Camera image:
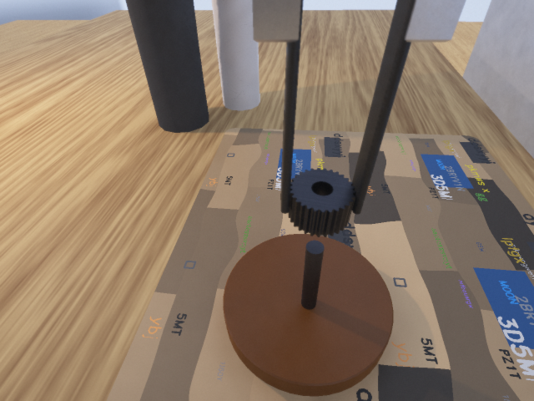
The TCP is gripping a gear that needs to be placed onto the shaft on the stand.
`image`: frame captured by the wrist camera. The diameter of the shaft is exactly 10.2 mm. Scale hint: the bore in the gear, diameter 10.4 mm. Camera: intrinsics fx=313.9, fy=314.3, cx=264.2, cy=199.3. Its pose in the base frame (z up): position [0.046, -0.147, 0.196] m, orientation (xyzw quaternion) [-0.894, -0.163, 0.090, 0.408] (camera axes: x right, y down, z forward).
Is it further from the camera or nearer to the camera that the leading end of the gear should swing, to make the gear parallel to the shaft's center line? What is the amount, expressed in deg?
3° nearer
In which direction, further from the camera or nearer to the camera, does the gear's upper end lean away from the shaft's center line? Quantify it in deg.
3° nearer
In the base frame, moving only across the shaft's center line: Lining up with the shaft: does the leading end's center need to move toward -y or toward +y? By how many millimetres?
2.3 mm -y
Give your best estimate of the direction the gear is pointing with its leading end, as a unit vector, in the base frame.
[-0.04, 0.04, -1.00]
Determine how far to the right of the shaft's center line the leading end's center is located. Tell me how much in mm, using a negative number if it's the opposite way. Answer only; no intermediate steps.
-0.4
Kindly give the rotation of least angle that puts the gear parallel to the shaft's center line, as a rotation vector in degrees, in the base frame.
[-3, -2, 0]
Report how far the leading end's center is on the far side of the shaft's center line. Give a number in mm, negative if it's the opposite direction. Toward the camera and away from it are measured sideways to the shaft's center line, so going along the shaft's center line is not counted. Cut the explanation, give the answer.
+2.4
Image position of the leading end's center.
(318, 213)
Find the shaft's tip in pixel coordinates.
(315, 247)
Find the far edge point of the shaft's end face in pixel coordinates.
(315, 240)
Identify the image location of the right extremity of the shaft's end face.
(324, 248)
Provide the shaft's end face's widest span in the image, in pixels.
18
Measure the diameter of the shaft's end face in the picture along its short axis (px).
14
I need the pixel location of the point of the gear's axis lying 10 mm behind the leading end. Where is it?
(320, 199)
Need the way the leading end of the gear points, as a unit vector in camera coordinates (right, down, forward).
[0.01, 0.72, 0.69]
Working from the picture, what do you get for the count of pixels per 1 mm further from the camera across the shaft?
1.4
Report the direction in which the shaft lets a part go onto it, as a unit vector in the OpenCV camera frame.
[0.03, 0.76, 0.65]
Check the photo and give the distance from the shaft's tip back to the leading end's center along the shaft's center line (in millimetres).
23.4
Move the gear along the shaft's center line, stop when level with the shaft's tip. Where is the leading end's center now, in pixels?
(314, 243)
